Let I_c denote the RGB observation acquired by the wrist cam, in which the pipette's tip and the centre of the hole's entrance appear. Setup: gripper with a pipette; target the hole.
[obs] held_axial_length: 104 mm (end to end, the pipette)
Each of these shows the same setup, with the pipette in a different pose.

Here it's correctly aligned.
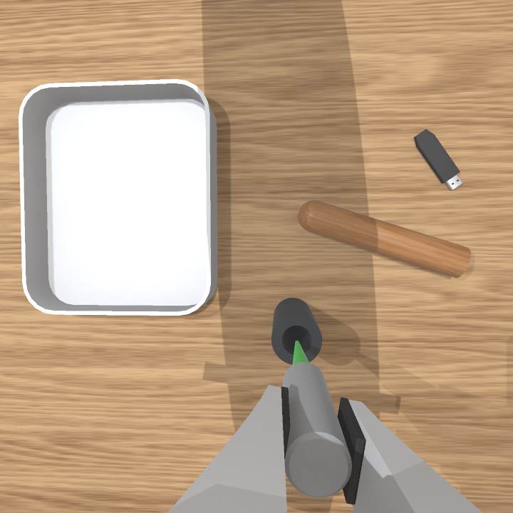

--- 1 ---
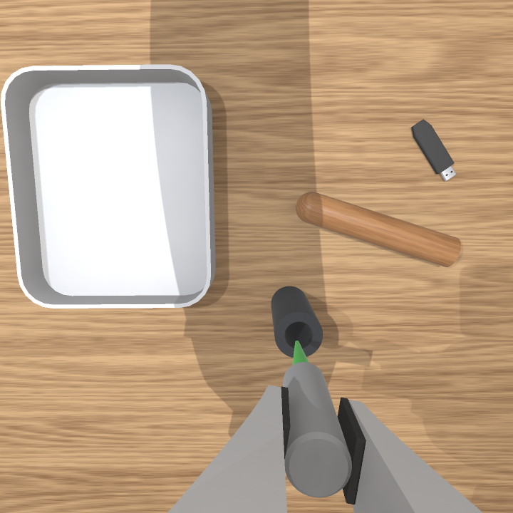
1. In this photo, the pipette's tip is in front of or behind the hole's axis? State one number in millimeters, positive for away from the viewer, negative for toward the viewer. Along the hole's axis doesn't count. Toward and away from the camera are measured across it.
-1.6
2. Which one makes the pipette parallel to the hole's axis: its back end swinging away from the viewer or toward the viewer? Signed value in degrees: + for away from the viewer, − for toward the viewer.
6.9
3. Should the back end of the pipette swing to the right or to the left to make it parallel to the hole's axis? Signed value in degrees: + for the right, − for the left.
1.4
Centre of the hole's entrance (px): (298, 335)
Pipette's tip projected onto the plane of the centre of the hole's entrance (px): (294, 333)
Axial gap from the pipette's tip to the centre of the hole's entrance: 12.8 mm

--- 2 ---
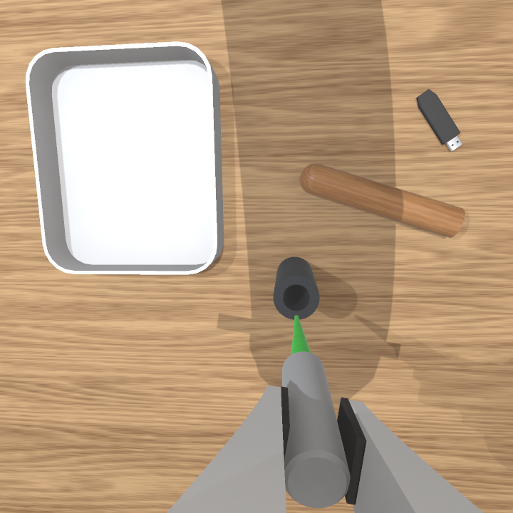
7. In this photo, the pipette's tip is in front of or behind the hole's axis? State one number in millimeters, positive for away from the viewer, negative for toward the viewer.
2.9
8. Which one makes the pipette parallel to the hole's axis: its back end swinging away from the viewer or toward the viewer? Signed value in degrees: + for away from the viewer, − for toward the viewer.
-1.6
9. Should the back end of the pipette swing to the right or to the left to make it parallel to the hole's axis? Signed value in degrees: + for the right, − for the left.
-1.1
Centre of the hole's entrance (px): (296, 297)
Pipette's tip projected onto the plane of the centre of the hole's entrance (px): (295, 302)
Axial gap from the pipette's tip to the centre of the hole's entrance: 24.5 mm

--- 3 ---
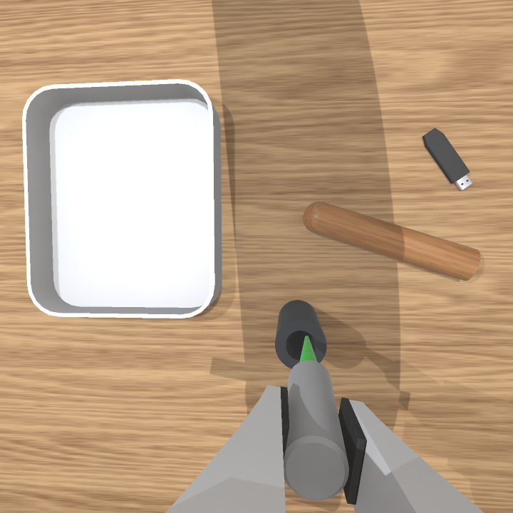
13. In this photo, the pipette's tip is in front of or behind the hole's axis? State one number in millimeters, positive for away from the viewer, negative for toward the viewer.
-4.0
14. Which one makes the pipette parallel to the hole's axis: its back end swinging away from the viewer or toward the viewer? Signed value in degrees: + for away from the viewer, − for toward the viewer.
-0.8
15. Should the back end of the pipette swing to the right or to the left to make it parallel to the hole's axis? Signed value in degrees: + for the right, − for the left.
2.0
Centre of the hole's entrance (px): (300, 345)
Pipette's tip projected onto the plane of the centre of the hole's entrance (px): (306, 336)
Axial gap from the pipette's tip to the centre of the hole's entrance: 1.3 mm

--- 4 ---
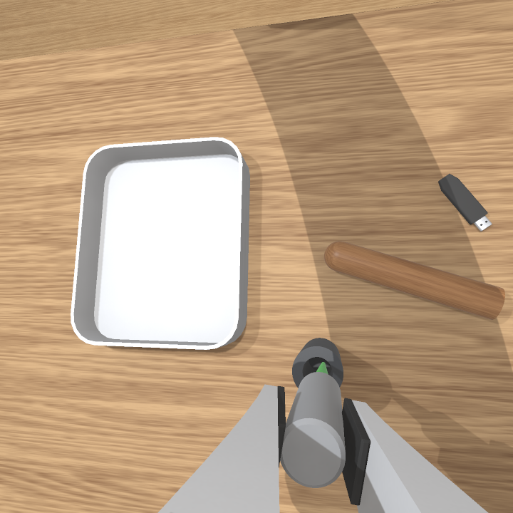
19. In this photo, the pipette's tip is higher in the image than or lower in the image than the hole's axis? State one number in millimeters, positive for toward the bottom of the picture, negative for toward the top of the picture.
-4.9
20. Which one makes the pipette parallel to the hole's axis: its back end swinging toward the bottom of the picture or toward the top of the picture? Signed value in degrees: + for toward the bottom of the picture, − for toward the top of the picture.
-3.0
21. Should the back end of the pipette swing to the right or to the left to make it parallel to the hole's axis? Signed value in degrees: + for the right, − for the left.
0.6
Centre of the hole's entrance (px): (317, 372)
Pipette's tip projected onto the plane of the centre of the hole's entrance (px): (323, 362)
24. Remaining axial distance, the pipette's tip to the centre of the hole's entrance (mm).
Can't tell exactly from nearly end-on: about 0 to 13 mm. A side view would settle it.

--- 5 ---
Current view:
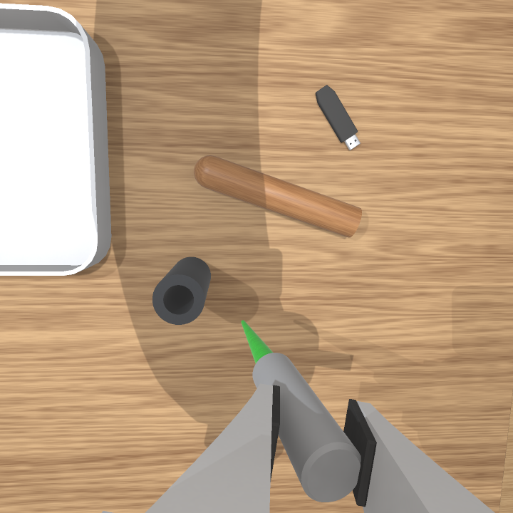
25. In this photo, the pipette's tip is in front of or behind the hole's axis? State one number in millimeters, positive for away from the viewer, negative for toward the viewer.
3.9
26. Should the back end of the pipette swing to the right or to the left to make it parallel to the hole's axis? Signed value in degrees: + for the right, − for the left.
-9.1
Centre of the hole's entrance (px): (178, 299)
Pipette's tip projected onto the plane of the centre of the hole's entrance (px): (242, 318)
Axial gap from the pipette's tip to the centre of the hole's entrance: 6.2 mm

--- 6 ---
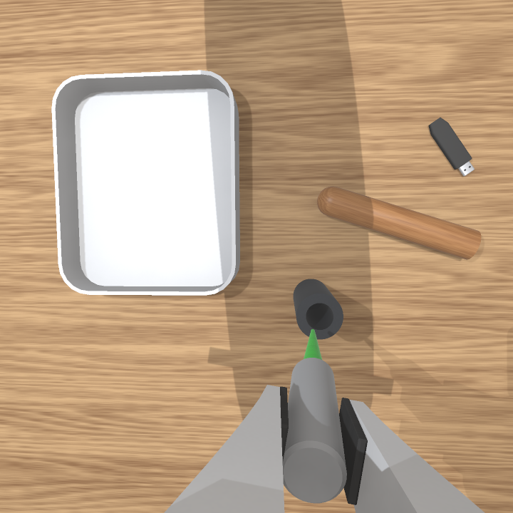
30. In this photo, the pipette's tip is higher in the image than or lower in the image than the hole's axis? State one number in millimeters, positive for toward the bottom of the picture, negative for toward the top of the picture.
2.3
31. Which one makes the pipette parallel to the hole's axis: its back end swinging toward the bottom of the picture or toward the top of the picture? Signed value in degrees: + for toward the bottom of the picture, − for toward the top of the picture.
-2.1
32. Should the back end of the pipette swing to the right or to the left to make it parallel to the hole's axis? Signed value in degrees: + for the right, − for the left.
4.6
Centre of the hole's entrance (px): (319, 316)
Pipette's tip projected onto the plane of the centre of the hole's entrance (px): (309, 320)
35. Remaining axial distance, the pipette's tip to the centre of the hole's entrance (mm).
Can't tell exactly from nearly end-on: about 8 to 30 mm. A side view would settle it.

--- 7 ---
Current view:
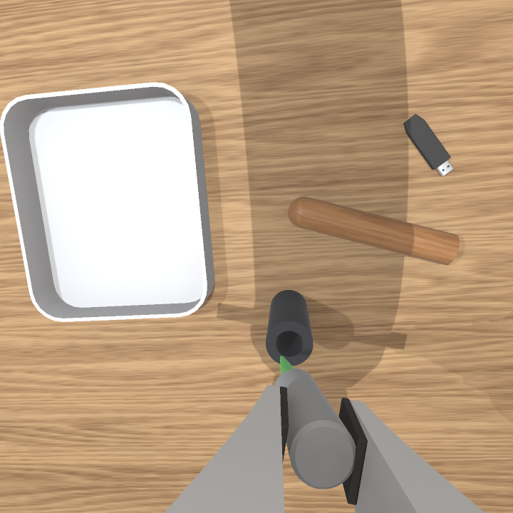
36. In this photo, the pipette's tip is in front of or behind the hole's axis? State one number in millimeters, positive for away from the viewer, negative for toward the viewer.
-0.1
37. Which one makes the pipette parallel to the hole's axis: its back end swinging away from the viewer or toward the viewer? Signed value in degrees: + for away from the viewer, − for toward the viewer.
14.2
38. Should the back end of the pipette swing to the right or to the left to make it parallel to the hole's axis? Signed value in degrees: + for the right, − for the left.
-5.7
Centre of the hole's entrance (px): (289, 343)
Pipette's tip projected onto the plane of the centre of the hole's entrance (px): (282, 343)
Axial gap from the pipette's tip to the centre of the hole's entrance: 17.2 mm
